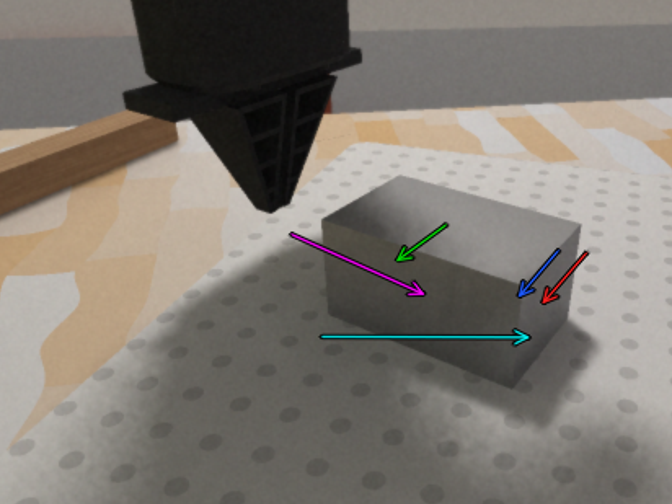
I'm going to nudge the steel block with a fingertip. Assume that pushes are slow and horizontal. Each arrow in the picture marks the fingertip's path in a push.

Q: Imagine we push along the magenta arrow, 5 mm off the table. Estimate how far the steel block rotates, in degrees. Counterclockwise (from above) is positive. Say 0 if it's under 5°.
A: 0
